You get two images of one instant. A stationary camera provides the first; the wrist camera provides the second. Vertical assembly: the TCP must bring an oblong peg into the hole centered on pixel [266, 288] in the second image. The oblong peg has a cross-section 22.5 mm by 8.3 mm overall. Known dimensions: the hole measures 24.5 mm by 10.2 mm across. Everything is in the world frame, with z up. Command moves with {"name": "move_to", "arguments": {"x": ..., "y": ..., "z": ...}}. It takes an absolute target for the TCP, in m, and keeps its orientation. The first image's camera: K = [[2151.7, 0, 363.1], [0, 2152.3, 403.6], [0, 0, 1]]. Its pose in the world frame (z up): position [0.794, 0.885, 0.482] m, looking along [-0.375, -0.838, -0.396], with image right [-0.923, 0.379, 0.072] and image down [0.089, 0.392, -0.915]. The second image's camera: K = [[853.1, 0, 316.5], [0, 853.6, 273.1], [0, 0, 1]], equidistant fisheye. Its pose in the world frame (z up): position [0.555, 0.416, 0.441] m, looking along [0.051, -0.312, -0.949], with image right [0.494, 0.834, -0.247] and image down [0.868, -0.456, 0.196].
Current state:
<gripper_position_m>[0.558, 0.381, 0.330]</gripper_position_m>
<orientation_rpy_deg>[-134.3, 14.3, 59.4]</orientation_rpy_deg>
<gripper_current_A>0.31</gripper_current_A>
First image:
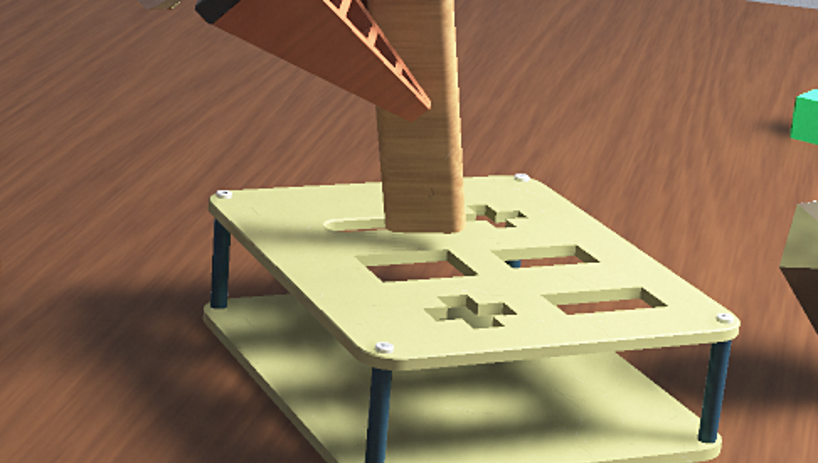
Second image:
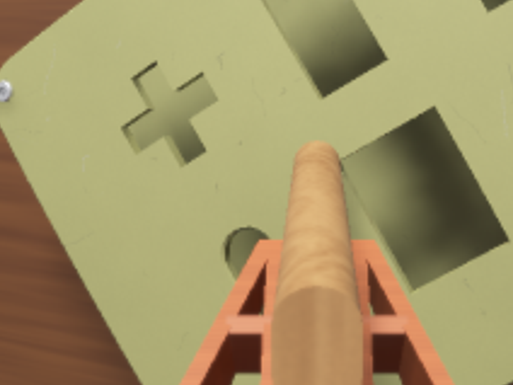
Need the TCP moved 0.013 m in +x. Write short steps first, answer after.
Now at [0.558, 0.381, 0.330]
Move by [0.013, 0.000, 0.000]
x: 0.558 + 0.013 = 0.571
y: 0.381 + 0.000 = 0.381
z: 0.330 + 0.000 = 0.330
Answer: {"name": "move_to", "arguments": {"x": 0.571, "y": 0.381, "z": 0.330}}
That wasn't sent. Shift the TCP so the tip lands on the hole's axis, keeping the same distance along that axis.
{"name": "move_to", "arguments": {"x": 0.567, "y": 0.362, "z": 0.330}}
